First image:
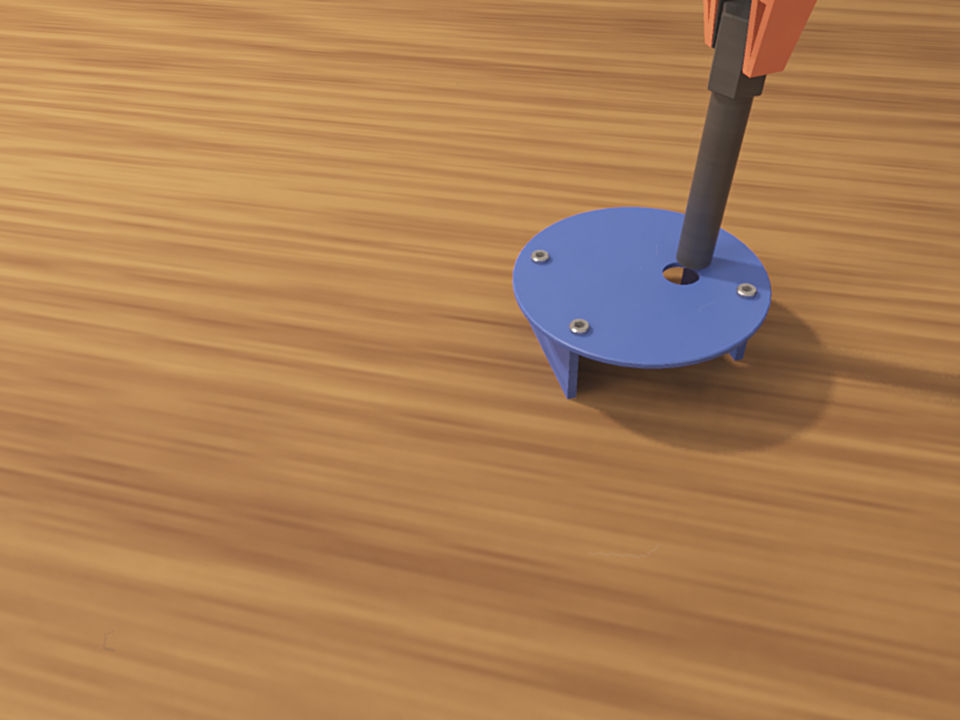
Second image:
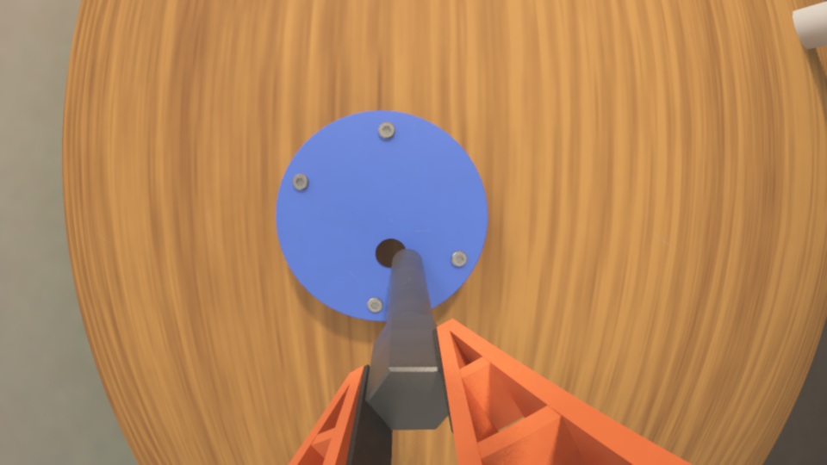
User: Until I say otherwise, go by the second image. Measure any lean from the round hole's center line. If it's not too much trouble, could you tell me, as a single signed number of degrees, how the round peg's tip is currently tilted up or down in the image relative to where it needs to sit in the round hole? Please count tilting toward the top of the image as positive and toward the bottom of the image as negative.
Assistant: +2°

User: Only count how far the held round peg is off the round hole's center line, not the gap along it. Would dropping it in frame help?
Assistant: No

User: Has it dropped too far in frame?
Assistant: Yes

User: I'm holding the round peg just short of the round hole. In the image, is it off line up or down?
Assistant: down

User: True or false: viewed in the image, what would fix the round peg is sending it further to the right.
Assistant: False
